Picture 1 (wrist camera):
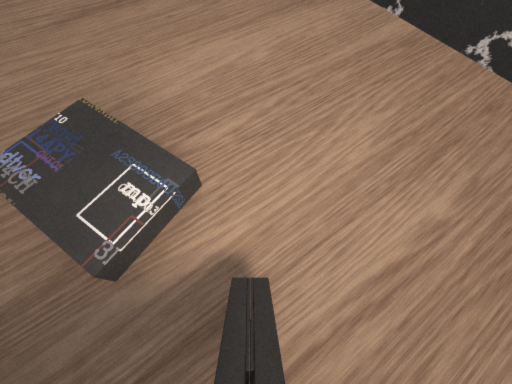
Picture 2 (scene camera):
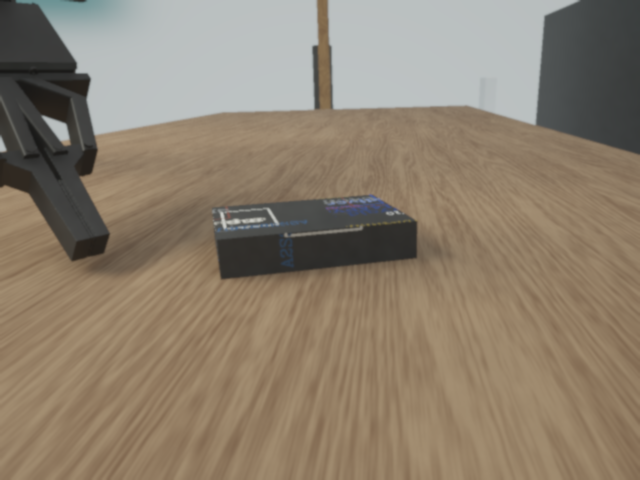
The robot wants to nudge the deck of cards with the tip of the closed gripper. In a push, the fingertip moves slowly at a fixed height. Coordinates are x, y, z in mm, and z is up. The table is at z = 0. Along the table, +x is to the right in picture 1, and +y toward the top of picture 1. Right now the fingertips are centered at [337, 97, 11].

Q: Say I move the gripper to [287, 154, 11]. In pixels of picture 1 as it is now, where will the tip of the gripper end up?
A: [159, 176]

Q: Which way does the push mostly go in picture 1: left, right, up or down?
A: up

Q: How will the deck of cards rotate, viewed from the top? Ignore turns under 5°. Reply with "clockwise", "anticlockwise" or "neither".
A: anticlockwise
